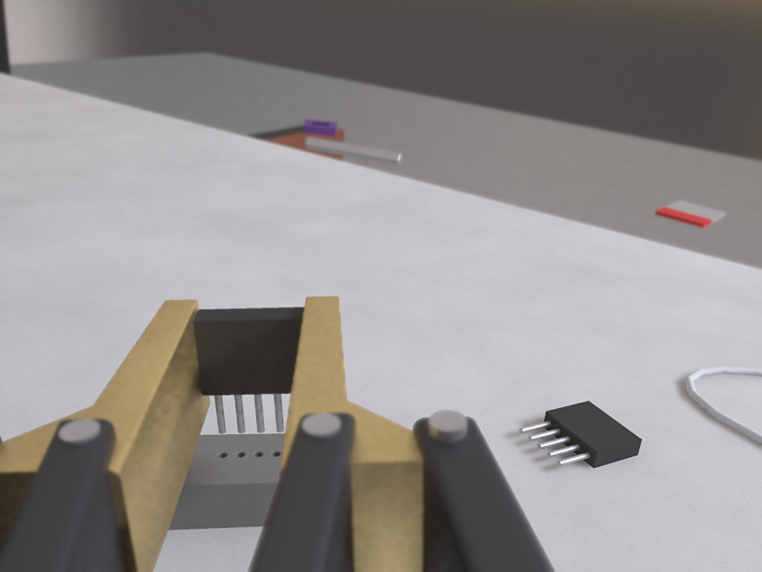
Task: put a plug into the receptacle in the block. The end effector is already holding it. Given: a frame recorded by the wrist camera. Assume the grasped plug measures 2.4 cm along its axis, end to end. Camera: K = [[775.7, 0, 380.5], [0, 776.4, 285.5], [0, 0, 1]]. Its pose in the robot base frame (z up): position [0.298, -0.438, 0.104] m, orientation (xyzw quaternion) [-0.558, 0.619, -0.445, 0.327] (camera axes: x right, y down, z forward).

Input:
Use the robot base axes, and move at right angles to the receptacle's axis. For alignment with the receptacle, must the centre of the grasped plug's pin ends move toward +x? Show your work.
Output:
Move to the right ≈ -0.4 mm, along [-0.04, -1.00, 0.00]
Move away from the viewer ≈ 10.8 mm, along [1.00, -0.04, 0.00]
x: -0.4 × -0.04 + 10.8 × 1.0 = 10.8 mm
Final answer: Yes
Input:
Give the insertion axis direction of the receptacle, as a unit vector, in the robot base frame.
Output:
[0.00, 0.00, -1.00]
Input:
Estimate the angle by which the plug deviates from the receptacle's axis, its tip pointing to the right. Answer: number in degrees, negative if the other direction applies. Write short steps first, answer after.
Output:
Tip at (261,430)
20 mm back along its center line: (251,332)
If it were straight, that would be at (264,332)
The difference has a component of 12.7 px to the left
At about 5.91 px/mm, that's 12.7 / 5.91 = 2.1 mm
Its tail end leans asin(2.1 / 20) = 6° that way, so its tip points to the right
Final answer: 6
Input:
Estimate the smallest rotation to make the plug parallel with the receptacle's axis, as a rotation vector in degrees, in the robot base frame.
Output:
[6, 0, 0]
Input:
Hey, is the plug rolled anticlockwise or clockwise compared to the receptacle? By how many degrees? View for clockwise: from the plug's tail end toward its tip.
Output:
Clockwise, 8°
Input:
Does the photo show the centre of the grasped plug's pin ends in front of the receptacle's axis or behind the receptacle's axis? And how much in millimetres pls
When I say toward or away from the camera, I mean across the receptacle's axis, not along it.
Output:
In front, 10.8 mm
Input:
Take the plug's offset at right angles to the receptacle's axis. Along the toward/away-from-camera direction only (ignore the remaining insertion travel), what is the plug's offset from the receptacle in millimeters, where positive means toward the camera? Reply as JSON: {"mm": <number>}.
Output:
{"mm": 10.8}
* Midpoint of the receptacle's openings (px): (258,454)
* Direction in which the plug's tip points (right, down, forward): [0.02, 0.92, 0.40]
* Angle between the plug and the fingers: 90°
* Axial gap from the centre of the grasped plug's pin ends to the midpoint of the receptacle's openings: 12.8 mm
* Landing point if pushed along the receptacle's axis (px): (258,488)
